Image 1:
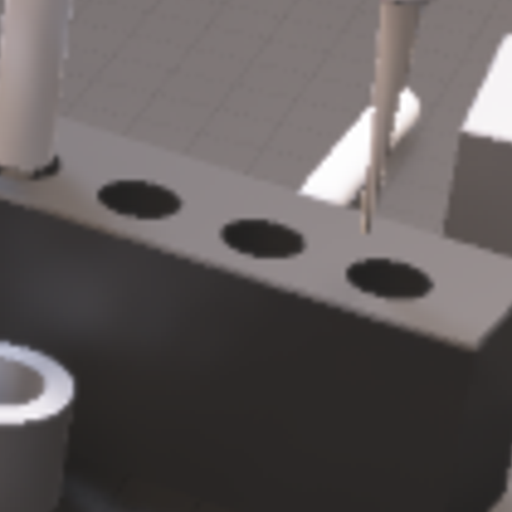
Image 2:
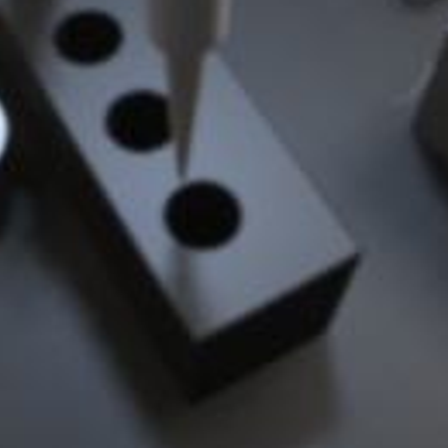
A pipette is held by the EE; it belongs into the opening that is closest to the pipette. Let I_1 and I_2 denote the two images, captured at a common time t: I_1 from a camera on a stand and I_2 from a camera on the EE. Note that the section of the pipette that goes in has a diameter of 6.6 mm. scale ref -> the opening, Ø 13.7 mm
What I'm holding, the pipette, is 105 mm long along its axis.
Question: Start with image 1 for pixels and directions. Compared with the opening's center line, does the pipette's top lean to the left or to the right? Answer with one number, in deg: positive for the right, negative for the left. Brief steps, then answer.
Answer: Tip at [364, 231]
30 mm back along its center line: [394, 55]
If it were straight, that would be at [394, 55]
The difference has a component of 0.0 px to the left
At about 6.64 px/mm, that's 0.0 / 6.64 = 0.0 mm
Its top leans asin(0.0 / 30) = 0° that way
Answer: 0
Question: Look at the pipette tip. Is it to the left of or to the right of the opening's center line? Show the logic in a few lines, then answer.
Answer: Tip at [364, 231], opening at [389, 279]
Gap along the axis ≈ 7.4 mm
Pushed straight in, it lands at [357, 274]
Its miss has a component of 31.9 px to the left
Scale that way ≈ 6.44 px/mm
Offset = 31.9 / 6.44 = 5.0 mm
Answer: Left
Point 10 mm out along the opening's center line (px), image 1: [399, 222]
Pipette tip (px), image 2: [181, 177]
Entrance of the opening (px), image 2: [202, 214]
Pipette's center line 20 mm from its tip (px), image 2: [183, 112]
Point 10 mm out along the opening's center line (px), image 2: [204, 187]
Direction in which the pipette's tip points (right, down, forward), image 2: [0.01, 0.53, 0.85]
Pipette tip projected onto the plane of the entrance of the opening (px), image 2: [181, 197]
